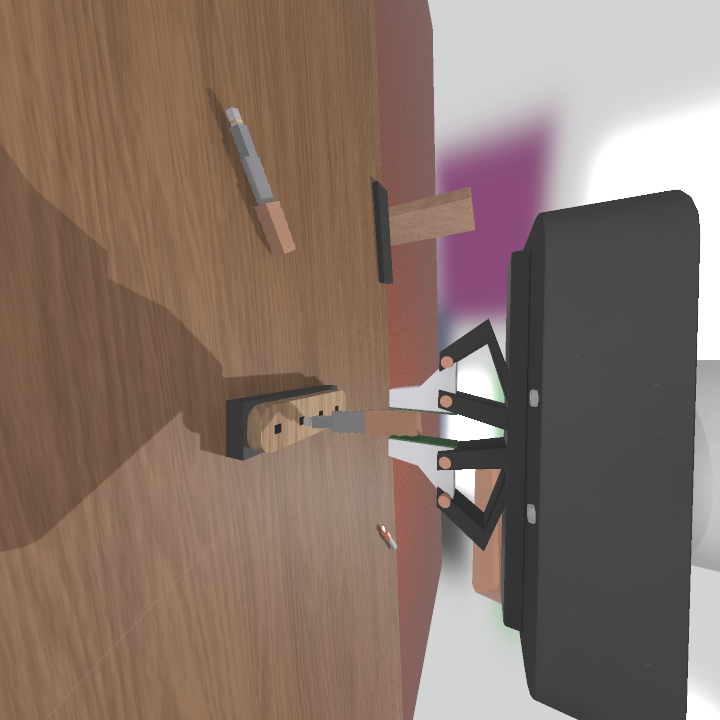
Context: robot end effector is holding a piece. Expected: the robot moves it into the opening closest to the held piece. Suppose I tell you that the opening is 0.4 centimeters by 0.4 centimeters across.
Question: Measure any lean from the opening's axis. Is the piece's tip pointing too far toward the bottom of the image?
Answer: Yes
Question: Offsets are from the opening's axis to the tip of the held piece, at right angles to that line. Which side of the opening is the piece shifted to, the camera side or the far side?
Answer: The far side, 1.7 mm.
